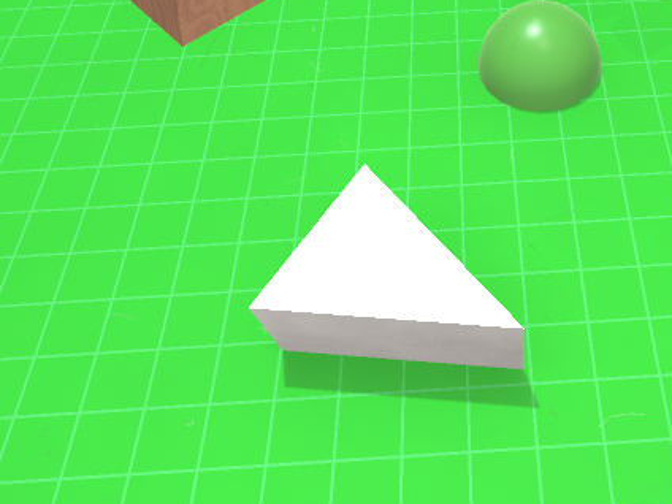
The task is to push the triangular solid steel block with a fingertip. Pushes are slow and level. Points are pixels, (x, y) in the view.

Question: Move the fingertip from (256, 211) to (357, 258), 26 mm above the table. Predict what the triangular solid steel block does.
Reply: It slides along with almost no turn.
